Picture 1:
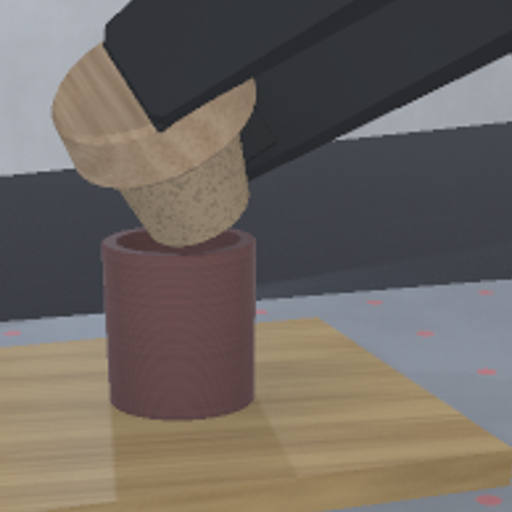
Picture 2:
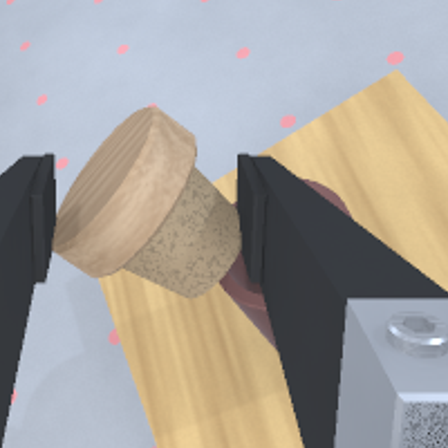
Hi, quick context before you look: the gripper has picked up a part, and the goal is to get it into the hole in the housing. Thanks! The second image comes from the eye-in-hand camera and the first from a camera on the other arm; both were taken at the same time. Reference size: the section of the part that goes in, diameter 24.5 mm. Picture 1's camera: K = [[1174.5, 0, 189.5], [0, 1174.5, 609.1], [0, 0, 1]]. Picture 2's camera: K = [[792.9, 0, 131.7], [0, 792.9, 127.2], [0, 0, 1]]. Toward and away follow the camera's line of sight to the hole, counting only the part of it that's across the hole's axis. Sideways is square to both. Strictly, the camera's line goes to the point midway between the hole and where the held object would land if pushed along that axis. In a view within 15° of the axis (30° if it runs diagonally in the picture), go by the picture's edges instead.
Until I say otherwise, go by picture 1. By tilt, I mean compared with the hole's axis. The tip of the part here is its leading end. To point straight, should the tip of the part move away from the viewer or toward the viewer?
toward
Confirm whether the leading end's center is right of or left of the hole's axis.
right
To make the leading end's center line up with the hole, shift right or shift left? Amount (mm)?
3.8 mm left
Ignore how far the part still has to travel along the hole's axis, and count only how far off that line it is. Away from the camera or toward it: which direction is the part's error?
Toward the camera.
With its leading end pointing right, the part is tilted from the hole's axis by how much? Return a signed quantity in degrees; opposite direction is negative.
18
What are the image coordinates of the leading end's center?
(197, 209)
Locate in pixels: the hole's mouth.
(178, 239)
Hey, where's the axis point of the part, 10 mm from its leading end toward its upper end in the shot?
(179, 164)
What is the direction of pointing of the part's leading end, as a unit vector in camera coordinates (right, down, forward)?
[0.33, 0.54, 0.78]
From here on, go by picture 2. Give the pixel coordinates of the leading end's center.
(212, 255)
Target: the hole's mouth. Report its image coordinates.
(278, 239)
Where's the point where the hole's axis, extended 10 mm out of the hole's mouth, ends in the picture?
(262, 215)
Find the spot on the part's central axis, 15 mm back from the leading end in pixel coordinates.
(155, 214)
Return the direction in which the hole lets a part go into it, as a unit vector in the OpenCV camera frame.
[0.46, 0.58, 0.68]
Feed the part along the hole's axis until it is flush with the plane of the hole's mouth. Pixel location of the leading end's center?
(227, 272)
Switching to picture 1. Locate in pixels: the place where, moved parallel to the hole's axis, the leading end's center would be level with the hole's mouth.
(198, 252)
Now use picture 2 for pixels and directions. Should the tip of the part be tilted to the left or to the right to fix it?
The tip should be tilted to the left.
